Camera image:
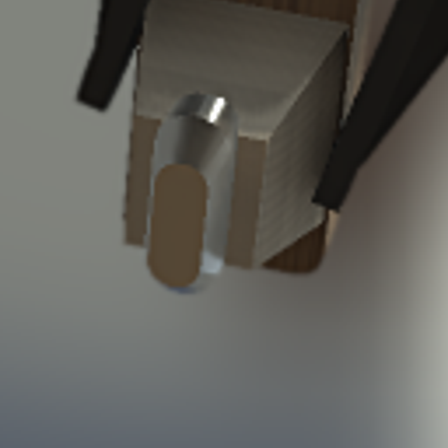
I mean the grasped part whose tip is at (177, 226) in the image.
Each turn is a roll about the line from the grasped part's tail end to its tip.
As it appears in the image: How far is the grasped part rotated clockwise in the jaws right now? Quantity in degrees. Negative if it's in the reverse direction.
-14
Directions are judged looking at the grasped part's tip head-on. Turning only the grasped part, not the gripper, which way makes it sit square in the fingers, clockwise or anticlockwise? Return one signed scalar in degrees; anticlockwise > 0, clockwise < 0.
-14
